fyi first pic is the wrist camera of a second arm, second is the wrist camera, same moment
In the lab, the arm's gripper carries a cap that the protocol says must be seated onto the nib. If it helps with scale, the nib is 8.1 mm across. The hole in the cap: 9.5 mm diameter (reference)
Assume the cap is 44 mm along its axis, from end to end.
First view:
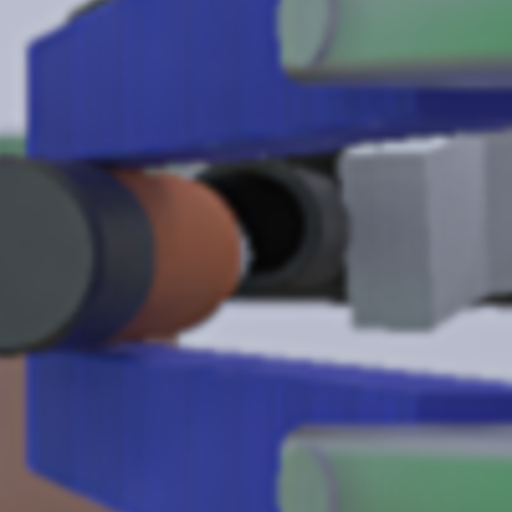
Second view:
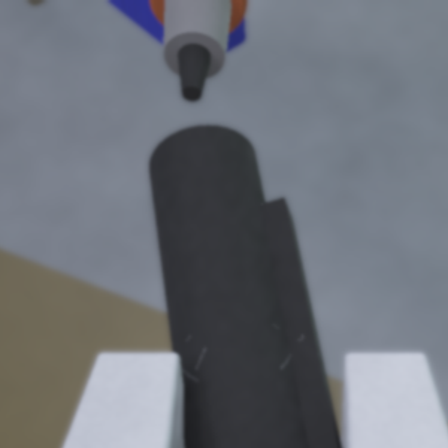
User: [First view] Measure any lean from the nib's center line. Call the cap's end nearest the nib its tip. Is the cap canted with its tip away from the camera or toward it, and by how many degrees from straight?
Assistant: Tip toward the camera, 10°

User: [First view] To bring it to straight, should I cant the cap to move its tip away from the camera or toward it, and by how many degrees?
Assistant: Tip away from the camera, 10°

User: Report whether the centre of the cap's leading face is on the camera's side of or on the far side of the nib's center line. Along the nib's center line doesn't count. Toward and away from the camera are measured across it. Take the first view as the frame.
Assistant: far side

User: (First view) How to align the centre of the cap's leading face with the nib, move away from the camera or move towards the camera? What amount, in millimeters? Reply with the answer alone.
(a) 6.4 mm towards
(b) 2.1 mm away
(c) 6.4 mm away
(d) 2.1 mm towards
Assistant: d

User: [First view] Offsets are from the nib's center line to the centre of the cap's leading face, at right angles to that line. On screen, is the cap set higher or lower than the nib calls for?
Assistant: higher
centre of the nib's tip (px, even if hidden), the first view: [221, 255]
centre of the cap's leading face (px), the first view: [244, 225]
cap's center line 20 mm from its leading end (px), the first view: [271, 227]
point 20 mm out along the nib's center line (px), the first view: [295, 255]
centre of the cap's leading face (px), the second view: [202, 162]
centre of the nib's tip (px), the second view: [191, 94]
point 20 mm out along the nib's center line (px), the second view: [182, 229]
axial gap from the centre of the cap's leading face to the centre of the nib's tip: 12.9 mm
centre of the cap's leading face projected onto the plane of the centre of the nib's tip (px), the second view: [208, 77]
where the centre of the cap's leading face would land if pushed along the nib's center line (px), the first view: [194, 223]

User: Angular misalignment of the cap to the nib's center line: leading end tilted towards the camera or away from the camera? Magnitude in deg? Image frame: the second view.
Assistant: 1° away
